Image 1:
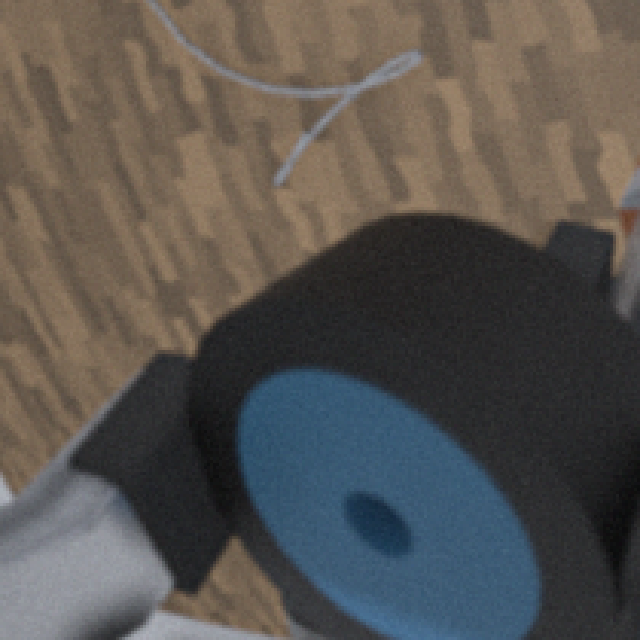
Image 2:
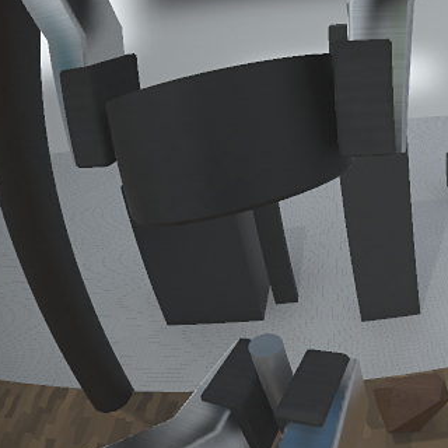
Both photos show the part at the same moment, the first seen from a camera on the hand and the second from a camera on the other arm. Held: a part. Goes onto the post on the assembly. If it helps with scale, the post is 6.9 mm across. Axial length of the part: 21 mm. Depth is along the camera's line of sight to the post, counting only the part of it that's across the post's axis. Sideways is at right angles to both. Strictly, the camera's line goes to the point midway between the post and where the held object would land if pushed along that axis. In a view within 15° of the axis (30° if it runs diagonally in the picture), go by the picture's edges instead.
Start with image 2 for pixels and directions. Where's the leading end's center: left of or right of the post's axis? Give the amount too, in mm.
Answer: right, 3 mm
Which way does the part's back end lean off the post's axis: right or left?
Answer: left
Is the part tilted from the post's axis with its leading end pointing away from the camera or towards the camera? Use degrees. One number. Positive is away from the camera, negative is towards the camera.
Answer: -11
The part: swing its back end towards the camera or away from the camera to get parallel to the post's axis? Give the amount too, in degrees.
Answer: towards, 11 degrees
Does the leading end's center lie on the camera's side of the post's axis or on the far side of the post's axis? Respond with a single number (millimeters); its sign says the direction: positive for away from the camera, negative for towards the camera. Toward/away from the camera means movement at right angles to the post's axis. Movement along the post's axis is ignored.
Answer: 18
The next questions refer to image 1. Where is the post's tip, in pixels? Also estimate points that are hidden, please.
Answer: [596, 387]
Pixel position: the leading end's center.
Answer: [483, 409]
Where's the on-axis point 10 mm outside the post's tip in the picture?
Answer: [578, 438]
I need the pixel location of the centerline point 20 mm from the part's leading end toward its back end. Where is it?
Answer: [385, 516]
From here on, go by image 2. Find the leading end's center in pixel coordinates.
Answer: [242, 187]
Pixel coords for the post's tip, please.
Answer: [265, 345]
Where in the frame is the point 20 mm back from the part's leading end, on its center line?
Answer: [221, 86]
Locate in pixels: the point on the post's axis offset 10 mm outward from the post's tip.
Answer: [251, 302]
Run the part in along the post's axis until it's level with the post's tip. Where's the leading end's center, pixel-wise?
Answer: [266, 292]
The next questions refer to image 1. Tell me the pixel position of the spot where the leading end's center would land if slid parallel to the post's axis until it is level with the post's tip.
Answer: [546, 281]
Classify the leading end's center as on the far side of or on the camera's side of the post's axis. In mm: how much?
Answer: camera's side, 14 mm
